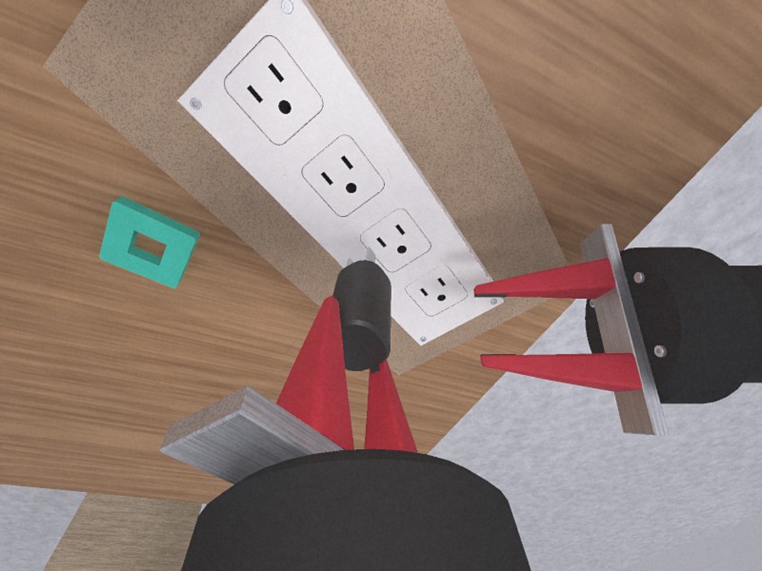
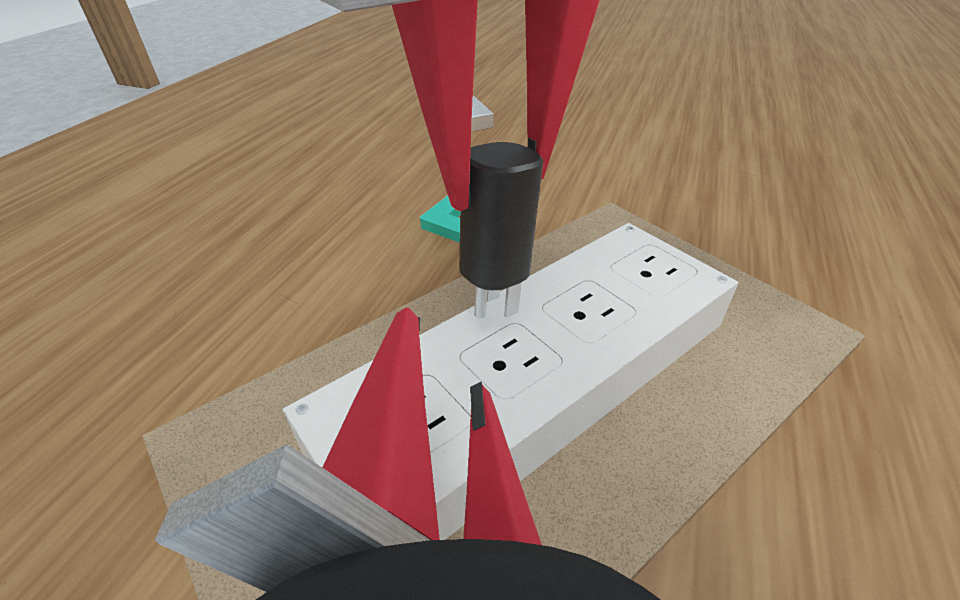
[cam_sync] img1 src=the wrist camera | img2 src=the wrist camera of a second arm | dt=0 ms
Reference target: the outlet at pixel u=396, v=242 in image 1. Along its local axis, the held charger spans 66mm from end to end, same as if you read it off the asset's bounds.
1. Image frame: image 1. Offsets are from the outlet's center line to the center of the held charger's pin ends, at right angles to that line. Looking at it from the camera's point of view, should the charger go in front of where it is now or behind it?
front

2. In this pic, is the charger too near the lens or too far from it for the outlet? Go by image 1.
Too far

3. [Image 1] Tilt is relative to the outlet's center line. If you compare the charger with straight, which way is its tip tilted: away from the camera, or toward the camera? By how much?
Away from the camera, 4 degrees

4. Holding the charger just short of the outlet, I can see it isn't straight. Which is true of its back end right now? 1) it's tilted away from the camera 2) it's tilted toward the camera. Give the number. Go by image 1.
2

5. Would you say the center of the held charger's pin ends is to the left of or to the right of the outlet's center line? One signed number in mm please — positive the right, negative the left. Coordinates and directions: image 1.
-17.4

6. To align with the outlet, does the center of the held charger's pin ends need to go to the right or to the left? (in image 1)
right

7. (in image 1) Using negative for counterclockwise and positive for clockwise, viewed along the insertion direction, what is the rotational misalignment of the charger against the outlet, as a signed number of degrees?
+4°

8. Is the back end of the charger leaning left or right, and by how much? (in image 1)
Left, 5°

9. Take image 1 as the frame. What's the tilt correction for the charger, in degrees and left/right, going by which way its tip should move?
5° left

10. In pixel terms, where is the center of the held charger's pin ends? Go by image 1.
(367, 263)

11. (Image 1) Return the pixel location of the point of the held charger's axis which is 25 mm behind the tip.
(363, 289)

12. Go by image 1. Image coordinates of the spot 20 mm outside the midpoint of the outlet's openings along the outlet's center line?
(399, 261)

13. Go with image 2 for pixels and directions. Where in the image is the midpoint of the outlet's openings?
(510, 358)

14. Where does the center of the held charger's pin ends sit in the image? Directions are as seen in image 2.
(491, 311)

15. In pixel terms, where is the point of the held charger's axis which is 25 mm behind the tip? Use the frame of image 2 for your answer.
(495, 258)

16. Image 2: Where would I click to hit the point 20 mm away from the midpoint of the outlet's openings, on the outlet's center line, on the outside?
(512, 322)

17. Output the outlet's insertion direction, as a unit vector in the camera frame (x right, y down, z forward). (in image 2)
[0.01, 0.75, 0.66]

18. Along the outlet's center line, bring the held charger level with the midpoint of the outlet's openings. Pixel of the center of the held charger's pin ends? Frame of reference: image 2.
(491, 329)

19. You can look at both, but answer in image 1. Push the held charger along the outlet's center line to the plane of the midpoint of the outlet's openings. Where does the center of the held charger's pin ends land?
(366, 253)
